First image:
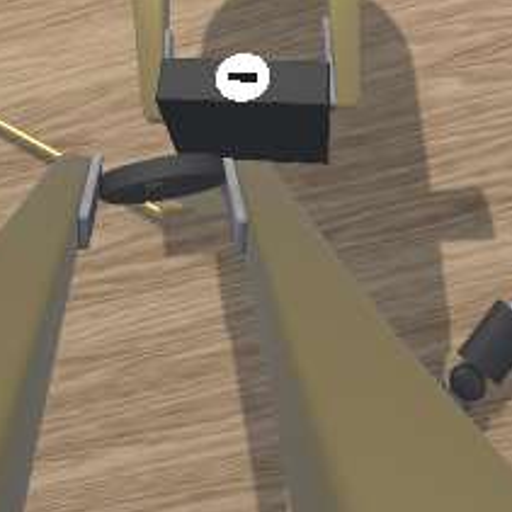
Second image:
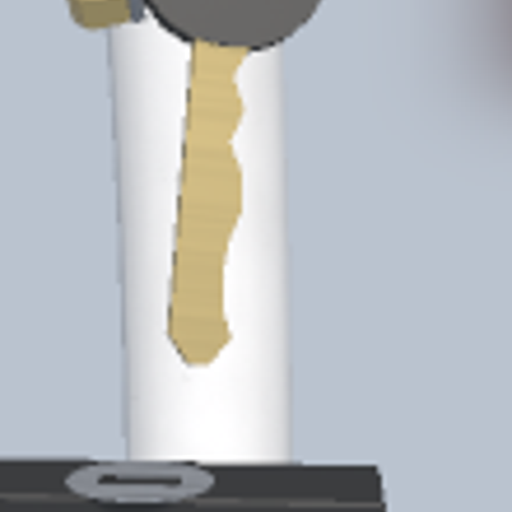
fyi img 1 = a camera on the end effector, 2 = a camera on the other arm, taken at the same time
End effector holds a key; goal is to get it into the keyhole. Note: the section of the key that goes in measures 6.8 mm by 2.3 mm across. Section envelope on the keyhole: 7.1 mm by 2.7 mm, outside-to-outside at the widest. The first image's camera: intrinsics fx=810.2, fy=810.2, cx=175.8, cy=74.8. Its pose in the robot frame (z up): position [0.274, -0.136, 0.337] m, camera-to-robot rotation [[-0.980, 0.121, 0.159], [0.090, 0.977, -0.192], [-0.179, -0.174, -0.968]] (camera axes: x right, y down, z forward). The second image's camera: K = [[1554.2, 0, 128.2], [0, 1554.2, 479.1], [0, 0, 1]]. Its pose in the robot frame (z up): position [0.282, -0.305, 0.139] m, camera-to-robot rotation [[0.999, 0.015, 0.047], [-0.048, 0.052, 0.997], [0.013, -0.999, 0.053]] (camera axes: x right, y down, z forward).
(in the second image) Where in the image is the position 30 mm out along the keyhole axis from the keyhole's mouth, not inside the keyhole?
(137, 123)

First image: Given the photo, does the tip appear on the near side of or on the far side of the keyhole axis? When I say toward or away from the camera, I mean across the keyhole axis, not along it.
Near side

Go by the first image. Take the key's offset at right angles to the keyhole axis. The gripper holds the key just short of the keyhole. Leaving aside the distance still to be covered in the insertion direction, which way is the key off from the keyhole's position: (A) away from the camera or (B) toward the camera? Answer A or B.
B

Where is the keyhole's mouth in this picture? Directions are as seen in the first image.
(242, 77)

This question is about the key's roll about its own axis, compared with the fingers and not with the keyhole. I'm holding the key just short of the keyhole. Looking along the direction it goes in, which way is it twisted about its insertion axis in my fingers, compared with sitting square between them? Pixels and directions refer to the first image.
Counterclockwise

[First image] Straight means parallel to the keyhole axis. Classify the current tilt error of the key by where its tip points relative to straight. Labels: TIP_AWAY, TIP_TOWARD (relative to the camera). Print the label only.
TIP_AWAY

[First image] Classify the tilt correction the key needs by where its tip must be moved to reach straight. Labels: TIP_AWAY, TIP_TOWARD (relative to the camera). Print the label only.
TIP_TOWARD

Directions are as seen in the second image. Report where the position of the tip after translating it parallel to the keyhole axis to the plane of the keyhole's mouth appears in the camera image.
(196, 391)

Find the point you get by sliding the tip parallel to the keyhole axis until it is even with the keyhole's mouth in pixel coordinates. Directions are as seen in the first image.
(218, 213)

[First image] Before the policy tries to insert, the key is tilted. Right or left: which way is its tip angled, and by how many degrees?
Right, 8 degrees

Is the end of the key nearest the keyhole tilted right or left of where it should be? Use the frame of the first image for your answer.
right

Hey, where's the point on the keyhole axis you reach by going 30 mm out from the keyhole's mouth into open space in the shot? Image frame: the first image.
(229, 6)

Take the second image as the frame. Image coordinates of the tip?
(196, 364)

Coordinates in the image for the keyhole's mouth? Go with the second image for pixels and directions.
(140, 480)

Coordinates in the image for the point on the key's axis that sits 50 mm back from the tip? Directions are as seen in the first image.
(152, 174)

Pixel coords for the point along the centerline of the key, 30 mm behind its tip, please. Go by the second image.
(221, 81)

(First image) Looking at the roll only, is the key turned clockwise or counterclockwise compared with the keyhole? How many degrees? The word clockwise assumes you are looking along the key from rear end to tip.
Counterclockwise, 14°

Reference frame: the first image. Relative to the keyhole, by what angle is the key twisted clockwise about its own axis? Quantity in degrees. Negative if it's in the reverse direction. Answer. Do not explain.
-14

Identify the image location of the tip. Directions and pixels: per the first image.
(216, 208)
